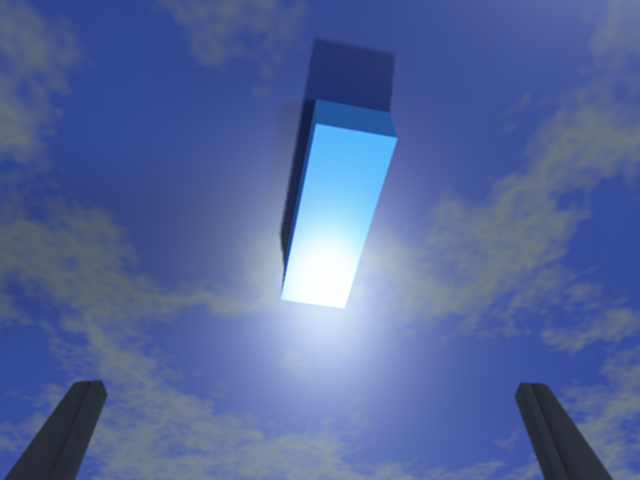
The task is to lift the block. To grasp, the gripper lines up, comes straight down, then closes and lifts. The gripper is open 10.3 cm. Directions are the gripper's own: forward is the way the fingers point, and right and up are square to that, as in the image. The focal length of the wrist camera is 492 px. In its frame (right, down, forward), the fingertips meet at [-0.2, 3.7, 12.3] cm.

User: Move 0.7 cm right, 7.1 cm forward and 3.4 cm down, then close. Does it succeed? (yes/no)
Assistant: no

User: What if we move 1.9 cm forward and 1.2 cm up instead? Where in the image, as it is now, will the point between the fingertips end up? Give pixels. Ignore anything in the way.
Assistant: [312, 300]

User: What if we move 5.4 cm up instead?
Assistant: [313, 211]

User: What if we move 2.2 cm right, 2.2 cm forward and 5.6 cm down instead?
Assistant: [373, 430]

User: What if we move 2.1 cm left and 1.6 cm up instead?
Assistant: [220, 344]

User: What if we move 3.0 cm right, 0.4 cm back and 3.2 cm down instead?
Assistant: [417, 467]

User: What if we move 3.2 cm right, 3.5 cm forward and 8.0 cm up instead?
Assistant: [470, 9]
